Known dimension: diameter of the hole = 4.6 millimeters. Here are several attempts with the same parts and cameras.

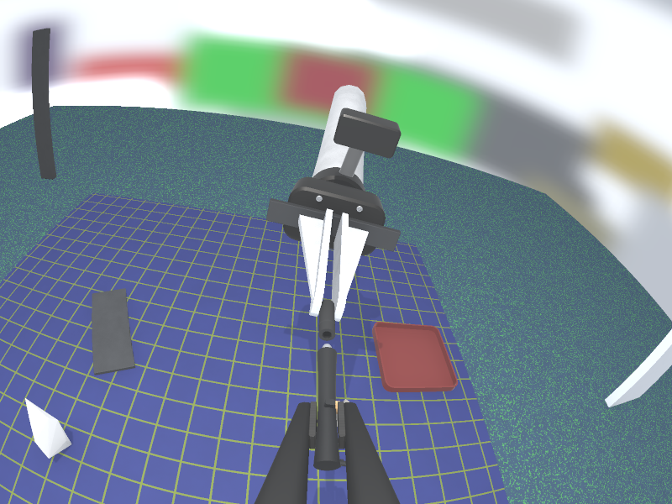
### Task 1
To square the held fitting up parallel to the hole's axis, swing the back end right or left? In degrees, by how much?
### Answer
0 degrees
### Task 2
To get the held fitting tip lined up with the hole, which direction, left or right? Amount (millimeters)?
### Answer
0.0 mm

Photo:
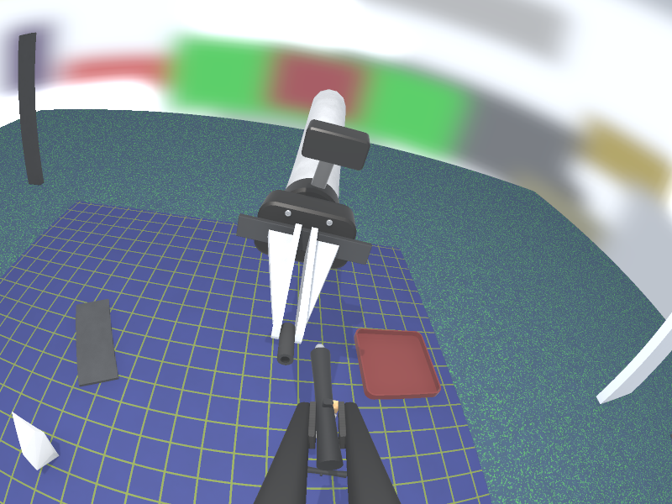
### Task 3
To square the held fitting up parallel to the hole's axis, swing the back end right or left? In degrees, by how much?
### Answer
left, 2 degrees
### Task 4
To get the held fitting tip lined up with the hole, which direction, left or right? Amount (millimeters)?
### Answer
left, 15.9 mm
